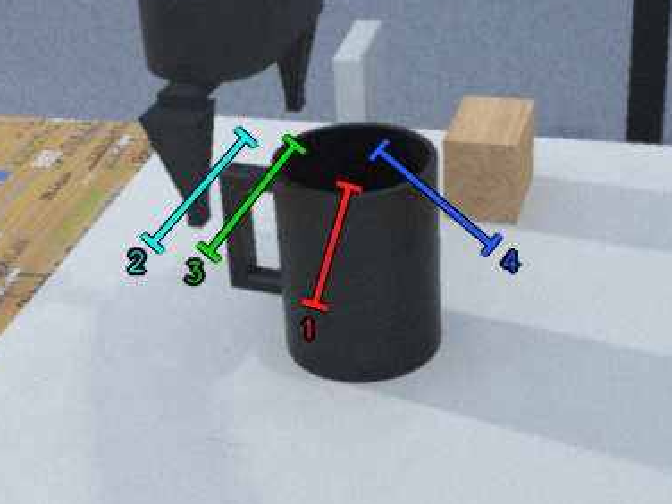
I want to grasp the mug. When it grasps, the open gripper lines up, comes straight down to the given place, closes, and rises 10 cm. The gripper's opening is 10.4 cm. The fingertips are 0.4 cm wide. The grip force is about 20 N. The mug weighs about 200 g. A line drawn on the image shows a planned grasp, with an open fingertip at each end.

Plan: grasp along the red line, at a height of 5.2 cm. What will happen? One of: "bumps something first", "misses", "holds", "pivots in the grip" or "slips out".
holds
